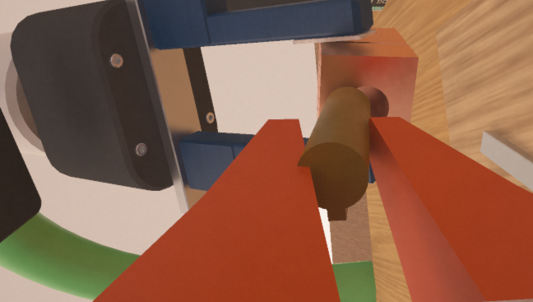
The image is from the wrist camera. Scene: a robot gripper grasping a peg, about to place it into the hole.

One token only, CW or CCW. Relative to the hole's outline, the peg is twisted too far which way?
CCW
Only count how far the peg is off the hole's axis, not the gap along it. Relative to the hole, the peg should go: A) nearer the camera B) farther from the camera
B
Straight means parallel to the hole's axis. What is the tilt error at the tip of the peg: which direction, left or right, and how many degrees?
Right, 5.1°
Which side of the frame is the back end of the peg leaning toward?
Left
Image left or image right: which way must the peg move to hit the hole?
Image right
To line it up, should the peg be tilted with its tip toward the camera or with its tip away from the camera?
Tilt it 9.0° with its tip toward the camera.
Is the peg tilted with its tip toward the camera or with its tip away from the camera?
It's tilted 9.0° with its tip away from the camera.
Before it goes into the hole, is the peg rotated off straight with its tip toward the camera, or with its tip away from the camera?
It's rotated with its tip away from the camera.
